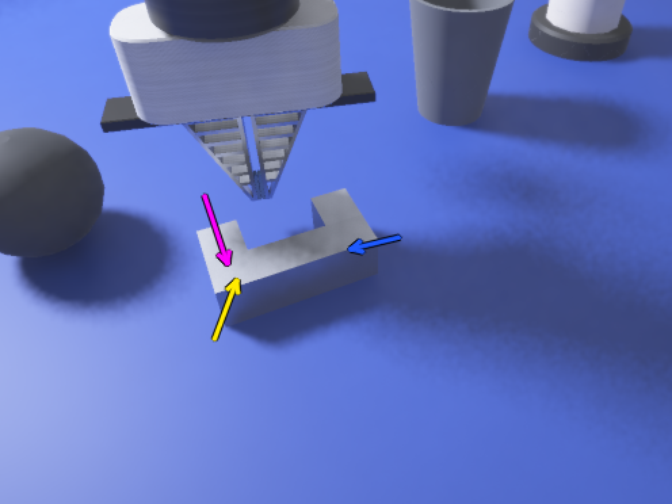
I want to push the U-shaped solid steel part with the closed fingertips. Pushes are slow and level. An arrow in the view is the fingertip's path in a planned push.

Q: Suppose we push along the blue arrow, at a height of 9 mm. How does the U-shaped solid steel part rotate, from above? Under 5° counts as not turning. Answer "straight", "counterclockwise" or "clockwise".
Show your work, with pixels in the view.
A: The push goes from [398, 237] to [350, 249].
In the view, it goes mostly left.
The center of mass is at [291, 257]. Projected to the push's height, it's at [292, 263].
The push's line passes through the center of mass.
Pushing left, through the center of mass, slides it with almost no turn.
Answer: straight
